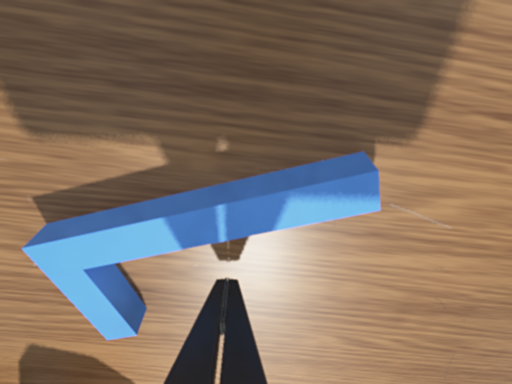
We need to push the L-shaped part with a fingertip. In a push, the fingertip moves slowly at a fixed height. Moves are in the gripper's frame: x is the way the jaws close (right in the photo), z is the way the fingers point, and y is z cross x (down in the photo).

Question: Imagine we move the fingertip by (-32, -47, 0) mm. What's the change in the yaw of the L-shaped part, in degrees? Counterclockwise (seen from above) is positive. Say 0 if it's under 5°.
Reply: 20

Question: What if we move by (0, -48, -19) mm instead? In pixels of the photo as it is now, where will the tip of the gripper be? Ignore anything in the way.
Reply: (213, 214)
